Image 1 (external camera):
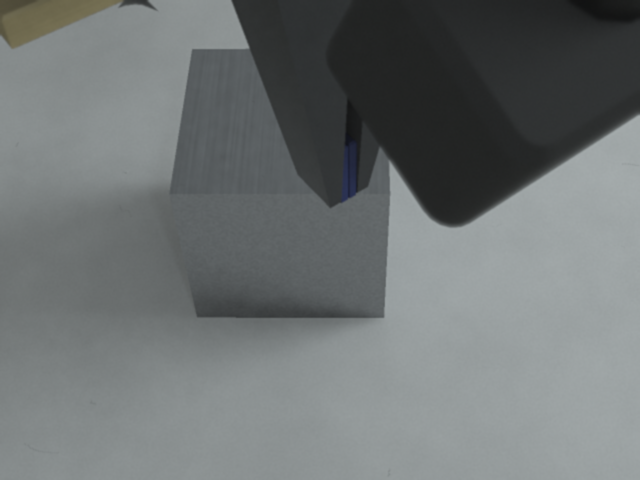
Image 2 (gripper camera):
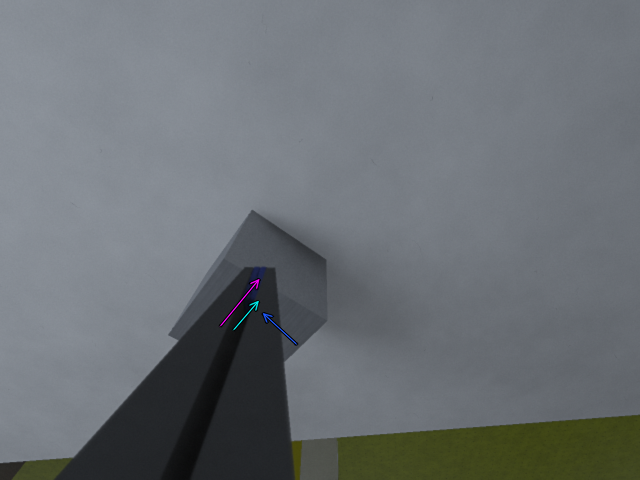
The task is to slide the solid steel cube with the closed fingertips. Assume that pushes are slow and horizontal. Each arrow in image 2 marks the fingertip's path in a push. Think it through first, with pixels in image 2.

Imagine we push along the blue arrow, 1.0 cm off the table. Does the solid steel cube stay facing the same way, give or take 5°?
Center of mass: (257, 292)
Path: (296, 343) to (263, 313)
Looking along the push, its line passes 2.4 cm left of the center of mass.
Pushing on the left turns it clockwise.
Answer: No
